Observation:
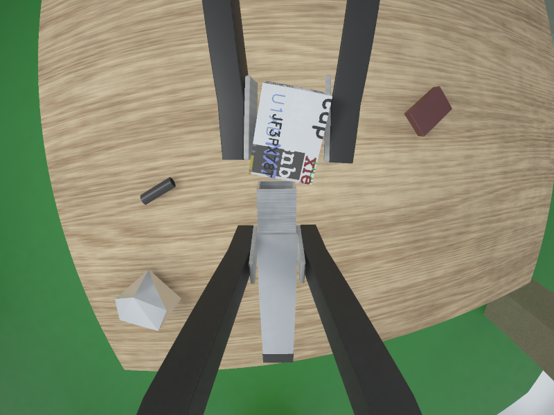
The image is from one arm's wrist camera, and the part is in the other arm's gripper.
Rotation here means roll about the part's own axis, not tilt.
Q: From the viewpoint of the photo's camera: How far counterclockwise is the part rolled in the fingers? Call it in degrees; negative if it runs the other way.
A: 8
